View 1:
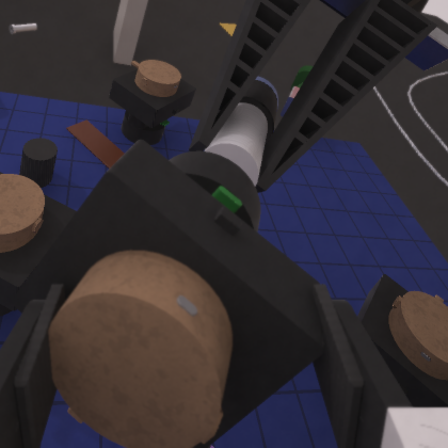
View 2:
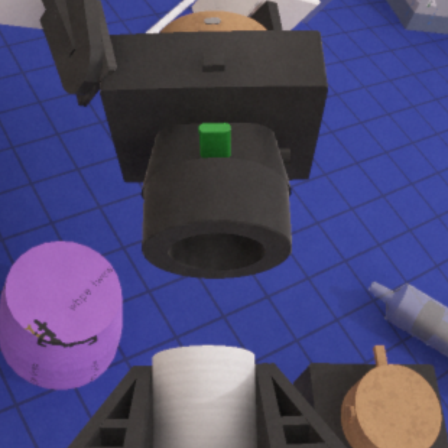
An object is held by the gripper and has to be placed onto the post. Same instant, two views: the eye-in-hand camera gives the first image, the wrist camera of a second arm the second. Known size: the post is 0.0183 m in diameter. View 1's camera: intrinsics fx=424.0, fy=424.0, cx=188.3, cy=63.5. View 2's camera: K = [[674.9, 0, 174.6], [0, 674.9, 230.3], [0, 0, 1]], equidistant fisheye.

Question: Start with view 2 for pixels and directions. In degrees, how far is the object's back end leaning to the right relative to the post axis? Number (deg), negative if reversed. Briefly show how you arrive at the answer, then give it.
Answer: Leading end at (217, 253)
30 mm back along its center line: (215, 121)
If it were straight, that would be at (212, 121)
The difference has a component of 2.5 px to the right
At about 4.75 px/mm, that's 2.5 / 4.75 = 0.5 mm
Its back end leans asin(0.5 / 30) = 1° that way, so its leading end points to the left
Answer: 1

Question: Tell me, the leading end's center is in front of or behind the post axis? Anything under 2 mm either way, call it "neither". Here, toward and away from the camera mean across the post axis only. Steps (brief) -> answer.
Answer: View 2: leading end at (217, 253), post at (203, 358)
View 1: leading end at (204, 203), post at (227, 171)
Let g be the gap along the axis, d the offset away from view 2's camera, and s the offset to the right in view 2
s ≈ 2.9 mm
In view 2 it looks 19.9 mm out along the axis: 0.97 g - 0.23 d = 19.9
In view 1 it looks 9.5 mm out along the axis: 0.47 g + 0.83 d - 0.28 s = 9.5
Solving: g = 20.7 mm, d = 0.7 mm
Answer: neither

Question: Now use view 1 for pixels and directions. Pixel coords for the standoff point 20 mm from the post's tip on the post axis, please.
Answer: (215, 207)

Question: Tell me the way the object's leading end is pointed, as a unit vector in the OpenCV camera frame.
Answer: [0.26, -0.21, 0.94]

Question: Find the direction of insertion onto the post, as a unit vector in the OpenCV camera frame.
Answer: [0.25, -0.22, 0.95]

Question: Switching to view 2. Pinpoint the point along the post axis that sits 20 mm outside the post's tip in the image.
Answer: (201, 255)

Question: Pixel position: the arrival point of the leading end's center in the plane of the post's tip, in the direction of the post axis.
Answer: (219, 358)

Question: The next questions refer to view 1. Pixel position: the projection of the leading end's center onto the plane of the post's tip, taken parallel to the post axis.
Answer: (218, 167)

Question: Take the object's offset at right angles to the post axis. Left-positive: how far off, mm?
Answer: 3.0 mm
